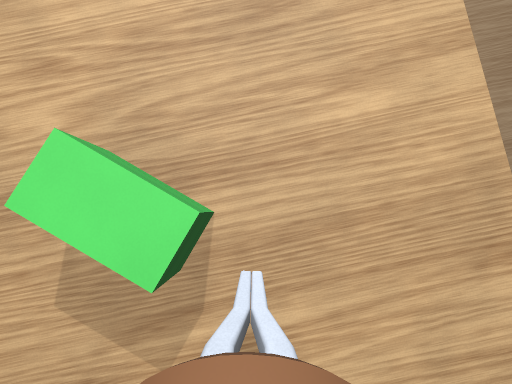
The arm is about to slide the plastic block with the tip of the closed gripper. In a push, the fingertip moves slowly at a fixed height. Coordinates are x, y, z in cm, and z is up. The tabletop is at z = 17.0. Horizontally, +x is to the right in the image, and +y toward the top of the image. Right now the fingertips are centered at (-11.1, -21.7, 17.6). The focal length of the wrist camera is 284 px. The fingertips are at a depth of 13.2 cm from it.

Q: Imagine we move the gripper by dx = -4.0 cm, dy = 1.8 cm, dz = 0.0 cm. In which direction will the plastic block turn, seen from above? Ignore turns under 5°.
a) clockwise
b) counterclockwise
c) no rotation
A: a

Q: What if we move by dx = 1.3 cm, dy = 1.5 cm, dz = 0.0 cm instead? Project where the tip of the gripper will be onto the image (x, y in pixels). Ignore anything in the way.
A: (278, 245)
